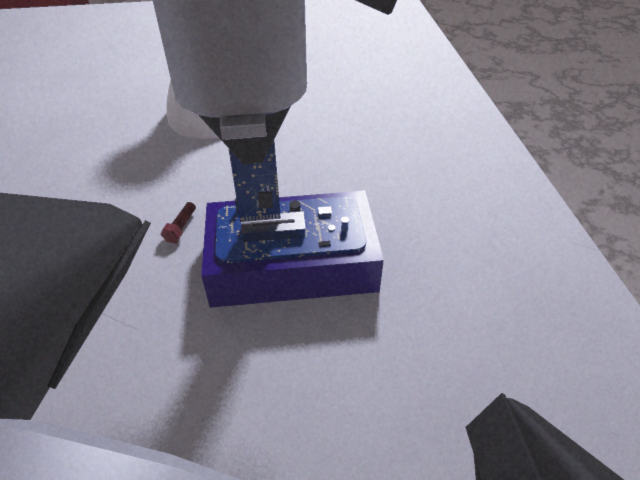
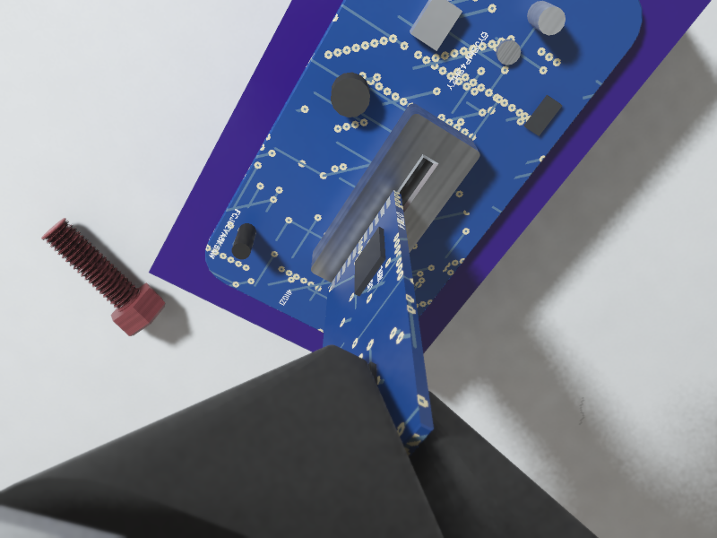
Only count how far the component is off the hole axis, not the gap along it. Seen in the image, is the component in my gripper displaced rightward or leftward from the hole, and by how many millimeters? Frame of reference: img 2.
Leftward, 5.8 mm

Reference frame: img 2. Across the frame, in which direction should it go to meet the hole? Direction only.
right

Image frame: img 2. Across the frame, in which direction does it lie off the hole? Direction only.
left

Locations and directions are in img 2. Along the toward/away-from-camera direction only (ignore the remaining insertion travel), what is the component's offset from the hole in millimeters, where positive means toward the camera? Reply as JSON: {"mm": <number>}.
{"mm": -4.6}
